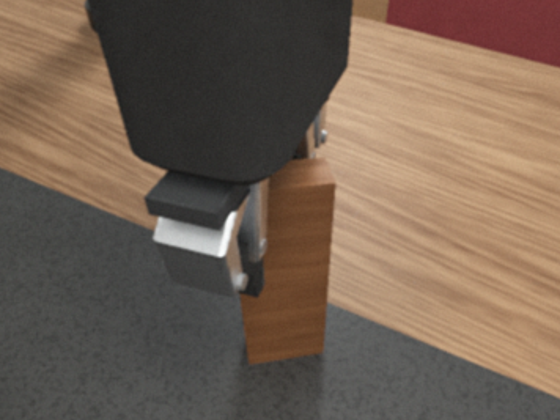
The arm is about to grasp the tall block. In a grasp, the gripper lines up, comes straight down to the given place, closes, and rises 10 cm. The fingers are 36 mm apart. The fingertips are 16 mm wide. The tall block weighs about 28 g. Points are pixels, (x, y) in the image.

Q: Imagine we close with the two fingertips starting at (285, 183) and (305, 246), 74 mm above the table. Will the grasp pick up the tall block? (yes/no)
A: yes
